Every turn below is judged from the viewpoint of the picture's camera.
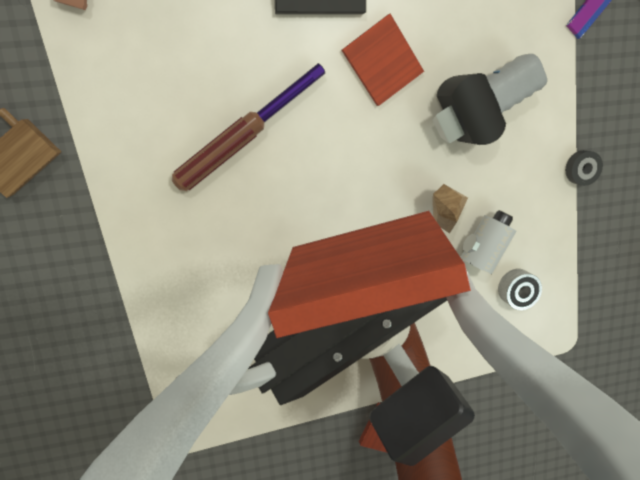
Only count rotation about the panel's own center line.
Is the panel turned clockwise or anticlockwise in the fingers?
Anticlockwise
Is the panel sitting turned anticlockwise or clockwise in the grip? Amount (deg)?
Anticlockwise, 12°
